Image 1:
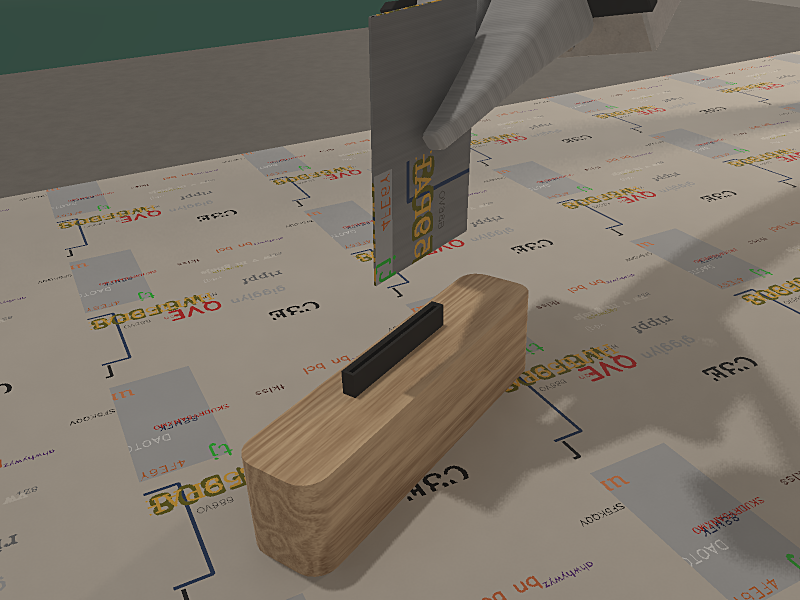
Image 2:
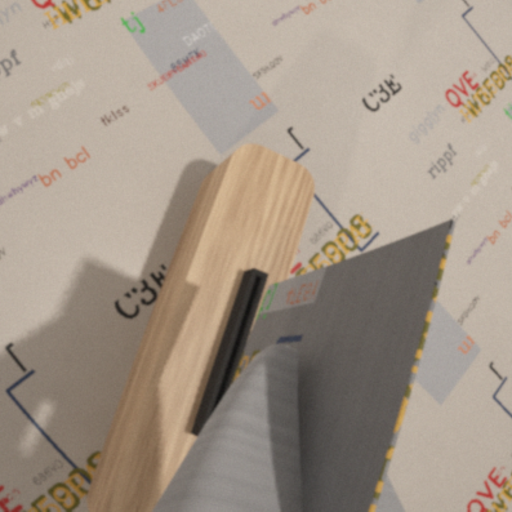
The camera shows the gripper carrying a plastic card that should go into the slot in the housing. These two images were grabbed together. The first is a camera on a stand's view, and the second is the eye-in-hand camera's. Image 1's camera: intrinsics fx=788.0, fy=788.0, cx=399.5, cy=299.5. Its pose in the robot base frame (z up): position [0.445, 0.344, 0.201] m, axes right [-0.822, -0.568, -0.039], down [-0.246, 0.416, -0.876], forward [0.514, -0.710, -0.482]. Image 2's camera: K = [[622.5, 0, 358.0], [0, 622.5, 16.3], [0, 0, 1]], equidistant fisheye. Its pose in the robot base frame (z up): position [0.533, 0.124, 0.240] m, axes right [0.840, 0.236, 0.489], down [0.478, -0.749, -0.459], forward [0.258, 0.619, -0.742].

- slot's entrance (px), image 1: (395, 335)
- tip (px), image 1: (423, 256)
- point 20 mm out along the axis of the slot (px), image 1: (393, 288)
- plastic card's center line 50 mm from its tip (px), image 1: (425, 119)
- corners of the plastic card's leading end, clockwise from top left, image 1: (376, 284), (462, 232), (464, 232), (378, 285)
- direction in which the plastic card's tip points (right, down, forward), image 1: [0.00, 0.86, 0.51]
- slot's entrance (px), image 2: (234, 354)
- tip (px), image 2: (235, 376)
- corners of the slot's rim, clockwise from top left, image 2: (256, 276), (261, 278), (211, 433), (206, 432)
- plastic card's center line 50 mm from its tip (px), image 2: (309, 383)
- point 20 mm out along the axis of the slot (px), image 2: (256, 355)
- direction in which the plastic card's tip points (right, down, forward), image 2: [-0.45, 0.48, 0.75]
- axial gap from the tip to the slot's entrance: 31 mm
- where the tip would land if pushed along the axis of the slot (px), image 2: (203, 371)
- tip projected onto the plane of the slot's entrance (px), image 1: (425, 330)
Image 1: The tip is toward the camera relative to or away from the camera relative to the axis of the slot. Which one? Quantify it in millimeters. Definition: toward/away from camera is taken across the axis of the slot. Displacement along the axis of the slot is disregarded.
away, 2 mm
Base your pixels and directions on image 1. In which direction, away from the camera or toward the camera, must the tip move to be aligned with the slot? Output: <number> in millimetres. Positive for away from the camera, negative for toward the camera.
-2
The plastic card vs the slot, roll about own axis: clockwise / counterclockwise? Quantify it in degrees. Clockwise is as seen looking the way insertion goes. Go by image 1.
clockwise, 3 degrees
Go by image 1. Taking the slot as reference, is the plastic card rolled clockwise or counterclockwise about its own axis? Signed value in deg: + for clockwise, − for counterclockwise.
3
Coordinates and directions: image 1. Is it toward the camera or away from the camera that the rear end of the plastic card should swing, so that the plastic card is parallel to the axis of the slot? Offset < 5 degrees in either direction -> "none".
none
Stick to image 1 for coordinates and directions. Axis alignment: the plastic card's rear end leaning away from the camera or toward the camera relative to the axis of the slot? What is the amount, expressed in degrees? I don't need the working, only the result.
toward, 2 degrees
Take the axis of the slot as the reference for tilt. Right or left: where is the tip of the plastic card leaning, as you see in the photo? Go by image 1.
left
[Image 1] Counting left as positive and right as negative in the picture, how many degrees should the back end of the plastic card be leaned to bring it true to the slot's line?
2°
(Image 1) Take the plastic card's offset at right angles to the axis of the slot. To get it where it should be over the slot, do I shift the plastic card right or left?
left
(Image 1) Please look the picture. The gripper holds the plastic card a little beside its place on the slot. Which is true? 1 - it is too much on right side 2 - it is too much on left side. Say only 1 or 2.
1
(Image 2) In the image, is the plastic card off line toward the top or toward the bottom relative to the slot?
Toward the bottom
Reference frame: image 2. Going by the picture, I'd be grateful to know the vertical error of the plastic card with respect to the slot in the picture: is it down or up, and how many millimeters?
Down, 6 mm
